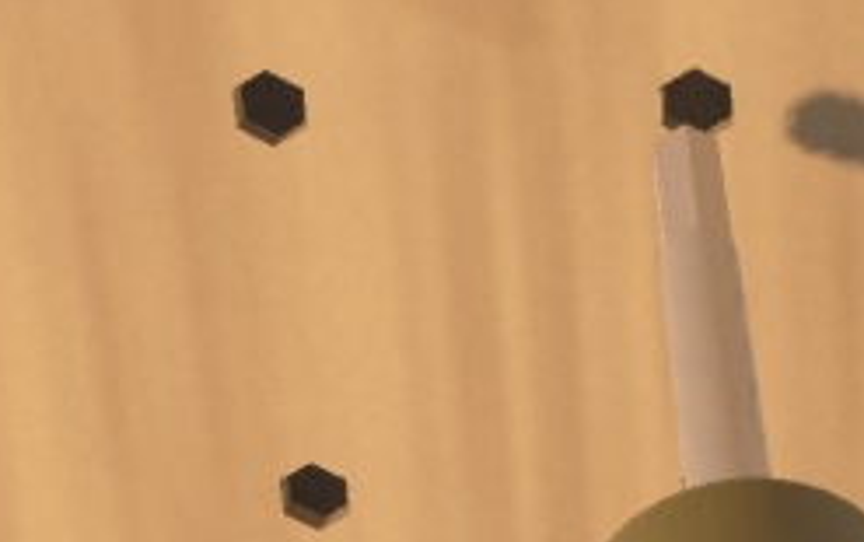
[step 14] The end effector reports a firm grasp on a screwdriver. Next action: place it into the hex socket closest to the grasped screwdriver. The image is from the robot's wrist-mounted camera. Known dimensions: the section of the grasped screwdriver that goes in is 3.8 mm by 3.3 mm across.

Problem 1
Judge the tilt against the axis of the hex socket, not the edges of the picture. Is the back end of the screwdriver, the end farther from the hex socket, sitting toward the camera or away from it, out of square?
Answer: Away from it

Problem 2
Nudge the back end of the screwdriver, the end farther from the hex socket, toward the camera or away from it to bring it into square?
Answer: Toward the camera

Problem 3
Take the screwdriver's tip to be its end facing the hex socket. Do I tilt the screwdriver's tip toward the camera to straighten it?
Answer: No.

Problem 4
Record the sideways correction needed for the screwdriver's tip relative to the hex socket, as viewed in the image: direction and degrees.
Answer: Right, 11°

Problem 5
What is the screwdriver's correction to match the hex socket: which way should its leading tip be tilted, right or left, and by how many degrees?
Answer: Right, 11 degrees

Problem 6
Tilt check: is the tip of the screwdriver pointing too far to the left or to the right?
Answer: left
